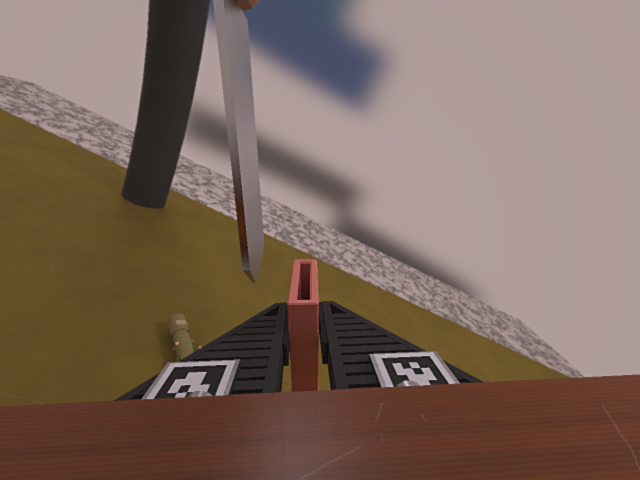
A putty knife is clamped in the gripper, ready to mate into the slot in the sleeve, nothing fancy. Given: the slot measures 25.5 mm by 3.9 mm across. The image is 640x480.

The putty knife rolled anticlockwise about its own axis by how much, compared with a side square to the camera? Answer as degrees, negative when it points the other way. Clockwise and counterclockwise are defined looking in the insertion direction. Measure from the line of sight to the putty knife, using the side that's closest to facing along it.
-13
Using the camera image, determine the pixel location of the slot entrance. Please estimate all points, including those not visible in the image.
(304,277)
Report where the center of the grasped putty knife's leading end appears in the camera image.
(256,275)
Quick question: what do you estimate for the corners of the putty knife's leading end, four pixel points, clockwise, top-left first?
(257,269), (260,269), (255,282), (252,282)
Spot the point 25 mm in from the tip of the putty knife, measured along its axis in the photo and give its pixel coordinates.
(249,200)
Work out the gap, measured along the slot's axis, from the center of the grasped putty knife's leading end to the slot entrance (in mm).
2
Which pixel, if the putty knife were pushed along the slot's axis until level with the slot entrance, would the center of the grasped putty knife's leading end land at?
(257,282)
